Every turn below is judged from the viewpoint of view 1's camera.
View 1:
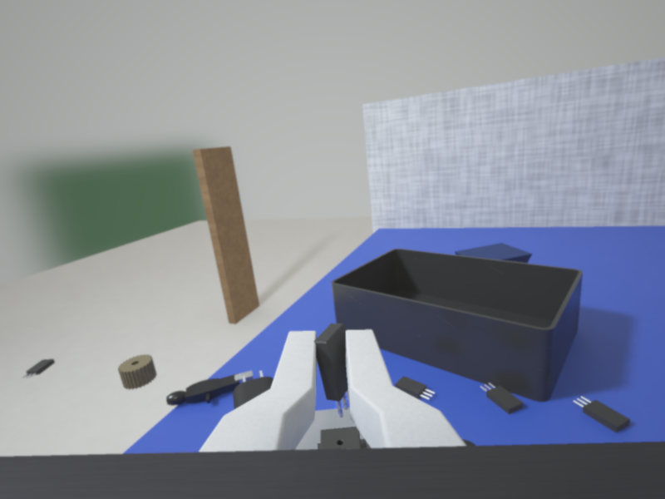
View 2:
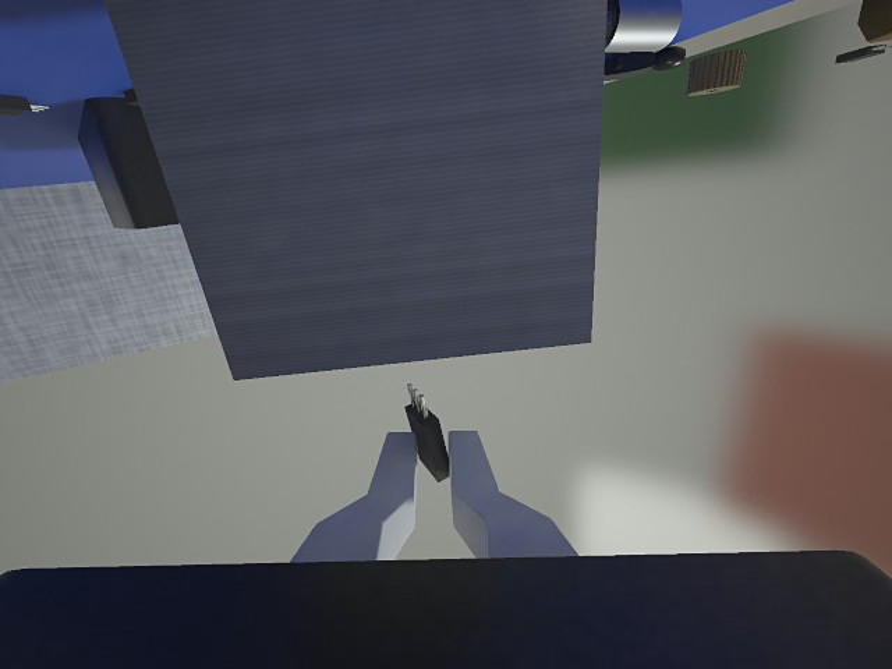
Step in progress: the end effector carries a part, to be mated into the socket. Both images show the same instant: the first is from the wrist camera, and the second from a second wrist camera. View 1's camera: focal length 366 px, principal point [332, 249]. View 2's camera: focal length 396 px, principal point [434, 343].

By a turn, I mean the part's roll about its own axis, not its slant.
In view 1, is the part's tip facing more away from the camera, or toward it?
away

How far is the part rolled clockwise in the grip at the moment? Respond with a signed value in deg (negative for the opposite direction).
27
